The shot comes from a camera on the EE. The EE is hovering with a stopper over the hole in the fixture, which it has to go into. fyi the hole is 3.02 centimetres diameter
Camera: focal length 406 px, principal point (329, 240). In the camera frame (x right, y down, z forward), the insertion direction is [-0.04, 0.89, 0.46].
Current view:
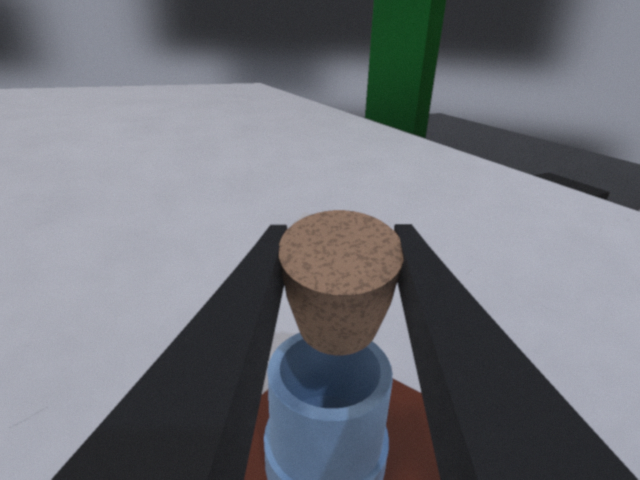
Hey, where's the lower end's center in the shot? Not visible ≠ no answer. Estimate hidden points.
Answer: (338, 320)
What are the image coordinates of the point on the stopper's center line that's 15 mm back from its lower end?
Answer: (339, 286)
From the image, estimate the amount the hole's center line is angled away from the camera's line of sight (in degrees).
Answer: 45
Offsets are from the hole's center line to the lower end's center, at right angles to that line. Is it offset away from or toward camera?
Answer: Away
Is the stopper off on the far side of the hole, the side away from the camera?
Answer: Yes
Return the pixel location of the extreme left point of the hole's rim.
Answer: (280, 363)
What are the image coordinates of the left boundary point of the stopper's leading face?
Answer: (297, 317)
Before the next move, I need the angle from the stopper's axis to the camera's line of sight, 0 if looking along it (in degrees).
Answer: 38
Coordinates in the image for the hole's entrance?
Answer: (330, 367)
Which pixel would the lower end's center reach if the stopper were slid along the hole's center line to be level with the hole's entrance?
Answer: (335, 353)
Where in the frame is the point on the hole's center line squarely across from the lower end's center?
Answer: (332, 333)
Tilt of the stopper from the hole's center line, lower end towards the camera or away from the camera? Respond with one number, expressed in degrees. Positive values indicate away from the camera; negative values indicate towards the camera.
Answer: +14
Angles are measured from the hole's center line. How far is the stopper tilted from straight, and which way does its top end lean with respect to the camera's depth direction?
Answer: 14 degrees, top end toward the camera
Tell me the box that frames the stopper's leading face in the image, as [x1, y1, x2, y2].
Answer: [297, 289, 378, 355]
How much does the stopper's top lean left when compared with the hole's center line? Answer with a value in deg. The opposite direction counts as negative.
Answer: +1
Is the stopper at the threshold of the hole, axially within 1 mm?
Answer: no
